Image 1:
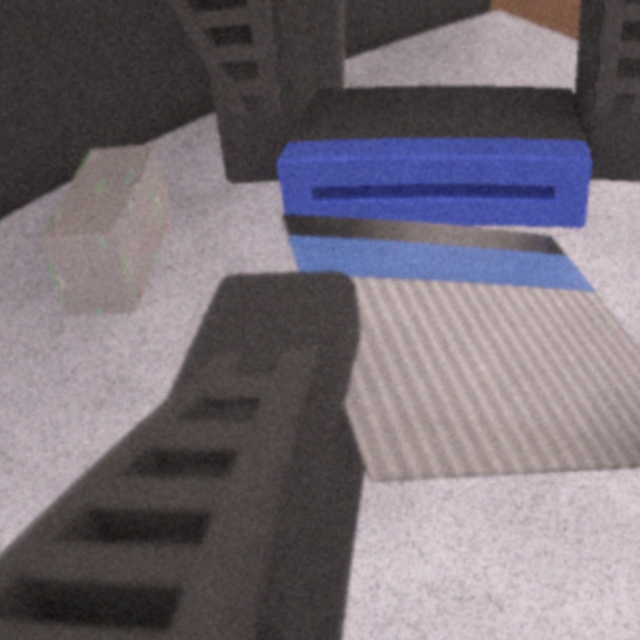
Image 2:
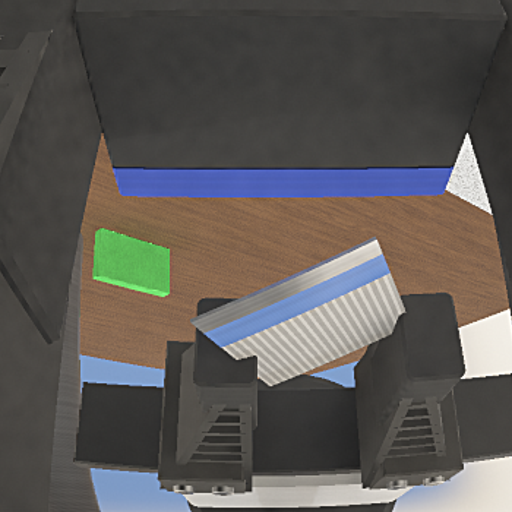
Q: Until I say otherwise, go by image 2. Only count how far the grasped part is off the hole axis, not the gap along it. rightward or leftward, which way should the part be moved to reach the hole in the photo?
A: leftward

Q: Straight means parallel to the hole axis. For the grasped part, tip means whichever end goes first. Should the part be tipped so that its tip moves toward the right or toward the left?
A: Its tip should move toward the right.

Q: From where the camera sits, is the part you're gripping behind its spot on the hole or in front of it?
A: In front

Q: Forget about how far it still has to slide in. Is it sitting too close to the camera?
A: Yes

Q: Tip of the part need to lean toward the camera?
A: No

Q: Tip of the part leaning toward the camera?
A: Yes

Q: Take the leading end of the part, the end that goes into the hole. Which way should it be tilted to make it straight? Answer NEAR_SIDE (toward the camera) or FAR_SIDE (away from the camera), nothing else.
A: FAR_SIDE
